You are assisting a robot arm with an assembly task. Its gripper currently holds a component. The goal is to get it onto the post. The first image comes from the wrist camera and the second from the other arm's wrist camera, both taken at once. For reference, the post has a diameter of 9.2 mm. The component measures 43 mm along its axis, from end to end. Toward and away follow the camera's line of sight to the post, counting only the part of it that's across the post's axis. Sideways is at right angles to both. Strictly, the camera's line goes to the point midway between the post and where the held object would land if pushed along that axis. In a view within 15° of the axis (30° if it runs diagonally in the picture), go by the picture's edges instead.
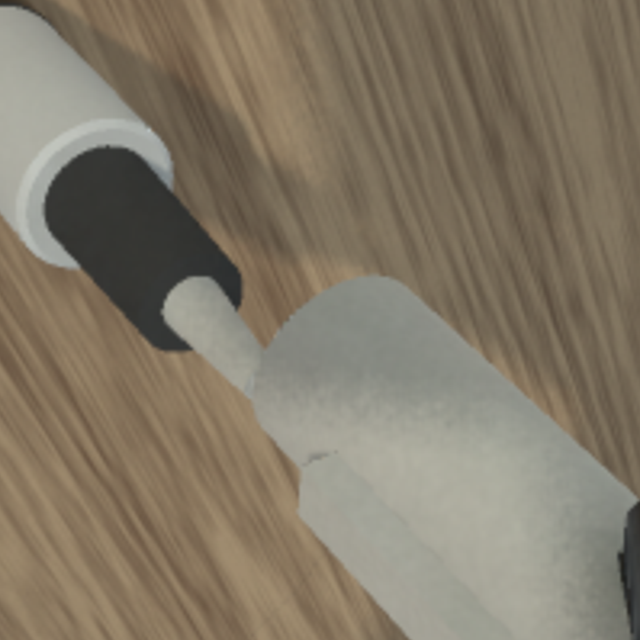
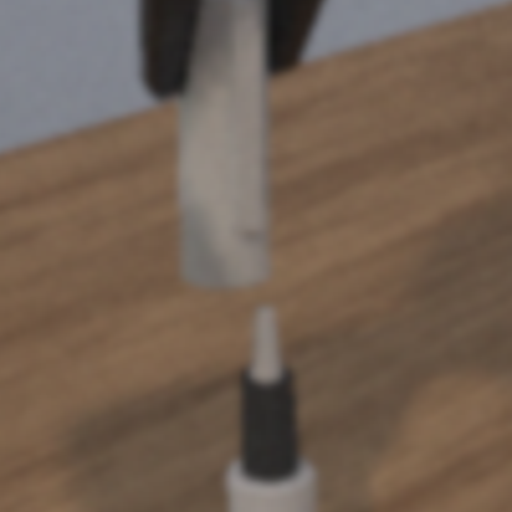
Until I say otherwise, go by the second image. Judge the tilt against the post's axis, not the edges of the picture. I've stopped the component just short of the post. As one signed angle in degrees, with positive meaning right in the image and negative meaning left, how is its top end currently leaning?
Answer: 2°
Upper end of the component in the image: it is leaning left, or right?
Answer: right
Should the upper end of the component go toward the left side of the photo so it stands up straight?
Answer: Yes
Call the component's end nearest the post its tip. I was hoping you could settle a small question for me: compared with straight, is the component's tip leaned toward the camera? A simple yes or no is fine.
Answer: Yes
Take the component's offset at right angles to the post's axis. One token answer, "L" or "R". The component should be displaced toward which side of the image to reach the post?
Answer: R
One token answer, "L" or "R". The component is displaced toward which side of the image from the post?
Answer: L
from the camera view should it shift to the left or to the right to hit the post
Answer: to the right
